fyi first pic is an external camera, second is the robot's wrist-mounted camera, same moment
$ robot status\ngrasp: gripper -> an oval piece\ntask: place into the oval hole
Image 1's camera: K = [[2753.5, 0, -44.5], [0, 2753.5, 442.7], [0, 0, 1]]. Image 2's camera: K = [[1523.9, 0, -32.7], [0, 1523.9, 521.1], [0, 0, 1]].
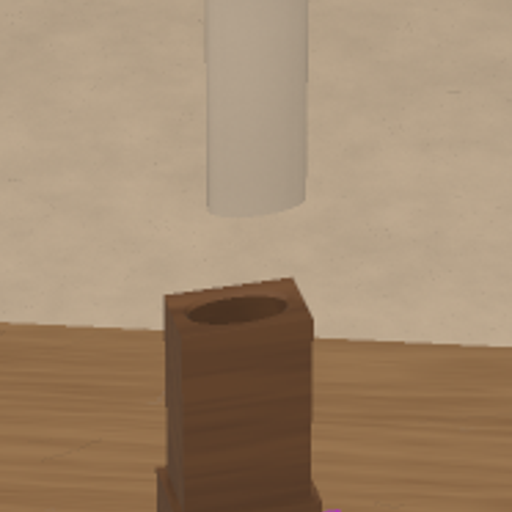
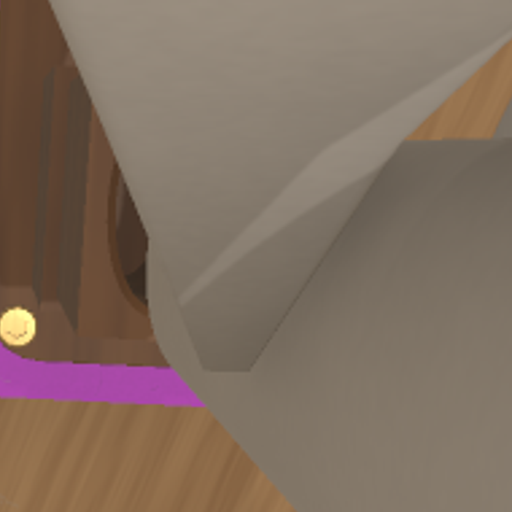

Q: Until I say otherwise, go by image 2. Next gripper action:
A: Shift the oval piece 4 mm up in the image. Then guide it straight in.
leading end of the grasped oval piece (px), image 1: (256, 203)
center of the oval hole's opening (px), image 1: (237, 307)
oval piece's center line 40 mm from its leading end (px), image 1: (257, 23)
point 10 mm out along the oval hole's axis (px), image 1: (237, 265)
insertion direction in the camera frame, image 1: [0.06, 0.81, 0.58]
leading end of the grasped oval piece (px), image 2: (199, 263)
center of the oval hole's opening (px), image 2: (166, 206)
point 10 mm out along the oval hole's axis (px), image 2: (178, 210)
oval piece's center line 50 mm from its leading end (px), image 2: (324, 328)
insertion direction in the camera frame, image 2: [0.01, -0.24, 0.97]
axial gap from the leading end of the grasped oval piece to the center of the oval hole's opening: 23 mm
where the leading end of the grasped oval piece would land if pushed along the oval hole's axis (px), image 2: (168, 246)
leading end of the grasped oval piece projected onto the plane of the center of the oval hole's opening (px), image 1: (256, 302)

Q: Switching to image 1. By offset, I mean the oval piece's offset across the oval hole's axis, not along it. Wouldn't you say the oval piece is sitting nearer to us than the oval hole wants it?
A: No

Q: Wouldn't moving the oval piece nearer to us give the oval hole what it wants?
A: Yes
